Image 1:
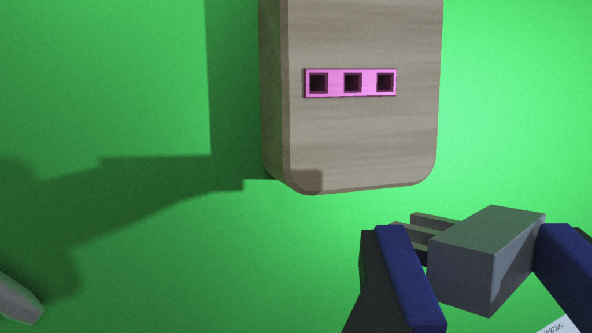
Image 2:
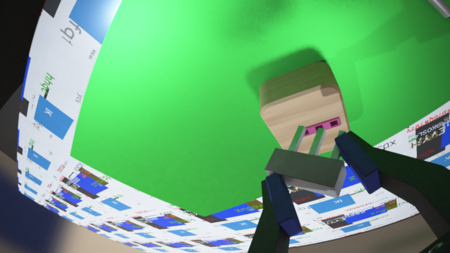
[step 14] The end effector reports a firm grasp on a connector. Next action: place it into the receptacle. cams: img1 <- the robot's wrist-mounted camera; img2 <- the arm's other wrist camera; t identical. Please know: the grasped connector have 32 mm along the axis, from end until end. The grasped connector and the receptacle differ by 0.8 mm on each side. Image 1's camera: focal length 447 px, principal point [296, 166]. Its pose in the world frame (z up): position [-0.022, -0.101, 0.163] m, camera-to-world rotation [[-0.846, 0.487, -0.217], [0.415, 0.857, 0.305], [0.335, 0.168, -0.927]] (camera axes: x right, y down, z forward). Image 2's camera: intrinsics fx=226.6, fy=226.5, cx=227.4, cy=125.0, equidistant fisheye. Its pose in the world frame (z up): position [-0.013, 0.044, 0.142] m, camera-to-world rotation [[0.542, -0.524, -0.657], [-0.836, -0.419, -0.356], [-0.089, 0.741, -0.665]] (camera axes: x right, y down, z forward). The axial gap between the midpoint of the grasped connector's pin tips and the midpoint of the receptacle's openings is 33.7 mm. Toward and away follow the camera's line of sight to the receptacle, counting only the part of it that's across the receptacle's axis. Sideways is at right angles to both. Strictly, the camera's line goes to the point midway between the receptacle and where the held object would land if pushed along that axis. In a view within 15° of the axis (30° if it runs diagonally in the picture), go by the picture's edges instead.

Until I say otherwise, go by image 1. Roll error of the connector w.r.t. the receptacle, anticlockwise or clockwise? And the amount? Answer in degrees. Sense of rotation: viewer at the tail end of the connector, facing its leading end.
1° clockwise
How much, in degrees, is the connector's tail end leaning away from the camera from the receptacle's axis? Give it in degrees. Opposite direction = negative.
+28
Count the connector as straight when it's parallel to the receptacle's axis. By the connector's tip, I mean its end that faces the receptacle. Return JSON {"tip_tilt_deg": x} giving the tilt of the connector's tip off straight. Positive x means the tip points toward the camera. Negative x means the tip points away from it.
{"tip_tilt_deg": 28}
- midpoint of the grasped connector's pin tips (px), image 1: [391, 228]
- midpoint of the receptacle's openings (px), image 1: [352, 82]
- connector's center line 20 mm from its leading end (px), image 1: [465, 246]
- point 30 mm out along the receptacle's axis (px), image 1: [404, 82]
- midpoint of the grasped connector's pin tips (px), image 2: [322, 130]
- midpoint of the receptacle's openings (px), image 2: [319, 128]
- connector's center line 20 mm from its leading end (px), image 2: [309, 162]
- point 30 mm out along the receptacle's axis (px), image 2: [326, 161]
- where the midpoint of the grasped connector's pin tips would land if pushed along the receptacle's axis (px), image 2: [311, 90]
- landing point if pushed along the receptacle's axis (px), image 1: [338, 199]
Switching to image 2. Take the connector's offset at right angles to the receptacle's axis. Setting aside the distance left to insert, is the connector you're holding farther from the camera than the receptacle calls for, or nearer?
Nearer
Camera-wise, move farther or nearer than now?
Farther
